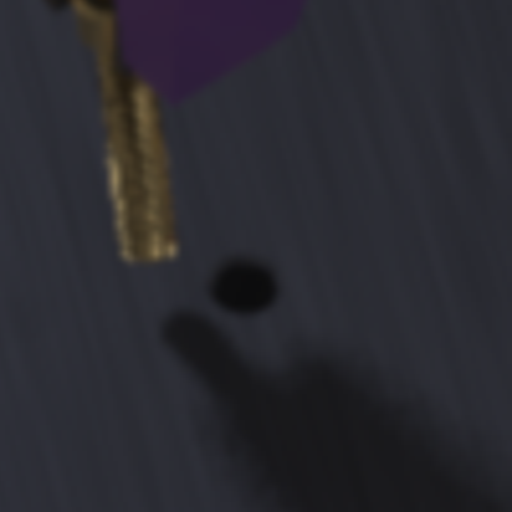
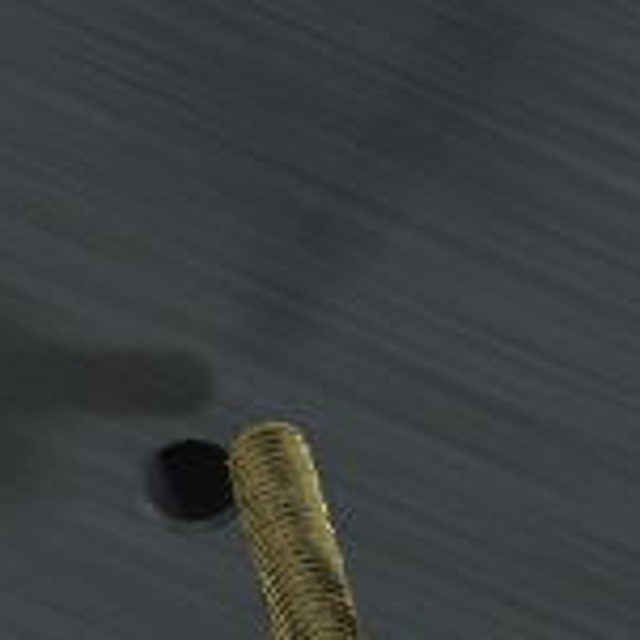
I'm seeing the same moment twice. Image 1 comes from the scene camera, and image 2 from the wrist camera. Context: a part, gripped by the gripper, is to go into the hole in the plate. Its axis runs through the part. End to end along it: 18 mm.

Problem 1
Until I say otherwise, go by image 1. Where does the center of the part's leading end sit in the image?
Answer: [149, 245]
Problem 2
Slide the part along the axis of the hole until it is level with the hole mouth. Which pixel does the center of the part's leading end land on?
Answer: [148, 290]
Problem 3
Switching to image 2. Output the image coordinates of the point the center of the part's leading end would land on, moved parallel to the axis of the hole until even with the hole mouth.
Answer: [269, 388]
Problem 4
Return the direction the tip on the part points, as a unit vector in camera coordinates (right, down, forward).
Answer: [-0.19, -0.38, 0.91]
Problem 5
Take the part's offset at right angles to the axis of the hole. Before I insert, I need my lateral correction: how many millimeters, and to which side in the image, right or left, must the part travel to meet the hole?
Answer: 2.7 mm, left
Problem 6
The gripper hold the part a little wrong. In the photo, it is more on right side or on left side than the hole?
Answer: Right side
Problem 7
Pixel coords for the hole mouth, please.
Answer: [191, 486]
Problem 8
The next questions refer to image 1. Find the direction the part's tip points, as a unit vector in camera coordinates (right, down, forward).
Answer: [0.09, 0.72, 0.69]
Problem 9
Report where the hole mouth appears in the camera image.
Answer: [244, 284]
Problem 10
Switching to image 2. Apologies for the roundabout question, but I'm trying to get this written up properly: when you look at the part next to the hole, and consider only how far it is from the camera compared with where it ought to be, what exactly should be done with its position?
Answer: Move it farther from the camera
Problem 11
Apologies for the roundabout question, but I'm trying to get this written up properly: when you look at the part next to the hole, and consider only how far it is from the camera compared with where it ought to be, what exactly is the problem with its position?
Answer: It's too close to the camera
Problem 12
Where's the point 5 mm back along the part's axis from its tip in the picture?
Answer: [291, 540]
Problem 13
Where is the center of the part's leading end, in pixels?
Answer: [267, 452]
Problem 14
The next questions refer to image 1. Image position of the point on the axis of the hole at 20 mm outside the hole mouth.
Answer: [254, 42]
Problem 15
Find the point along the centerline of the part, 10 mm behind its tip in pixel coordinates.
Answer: [131, 105]
